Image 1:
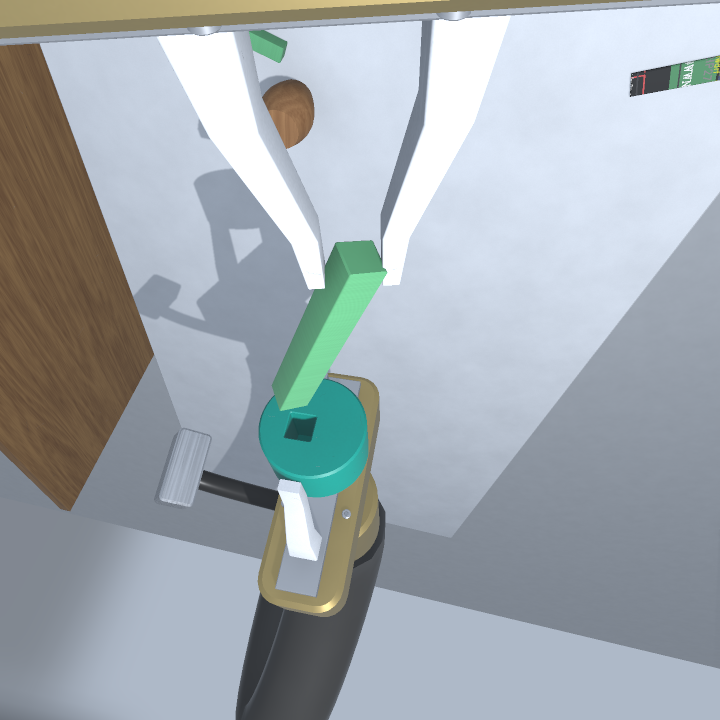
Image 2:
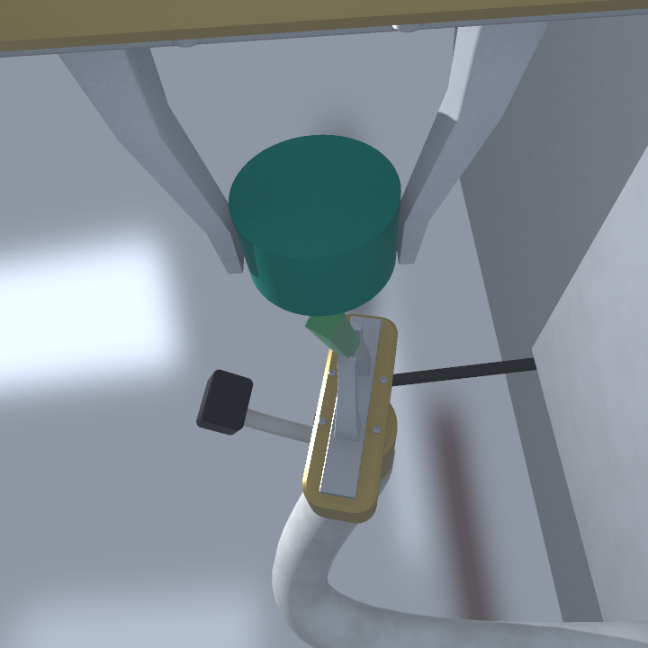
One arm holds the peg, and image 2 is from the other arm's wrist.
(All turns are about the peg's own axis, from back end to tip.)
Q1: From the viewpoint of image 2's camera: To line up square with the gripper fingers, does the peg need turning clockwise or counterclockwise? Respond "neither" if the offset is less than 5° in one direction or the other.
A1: Counterclockwise

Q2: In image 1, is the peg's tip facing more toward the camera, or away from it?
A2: Away
